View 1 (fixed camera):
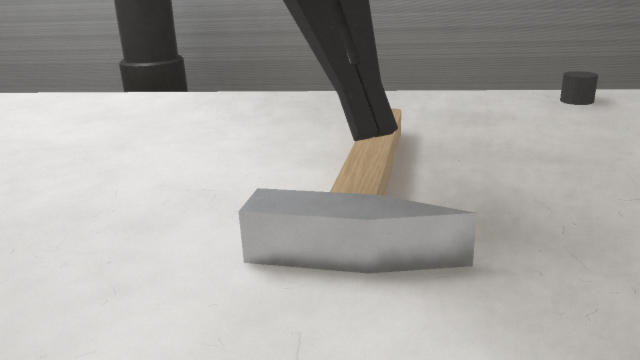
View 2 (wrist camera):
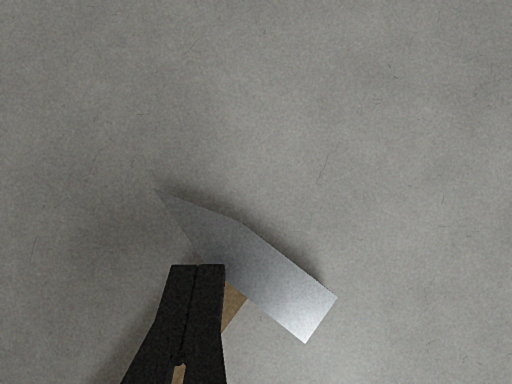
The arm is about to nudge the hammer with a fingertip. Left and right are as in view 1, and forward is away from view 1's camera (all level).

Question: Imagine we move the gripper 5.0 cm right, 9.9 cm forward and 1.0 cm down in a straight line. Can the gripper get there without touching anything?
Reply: Yes
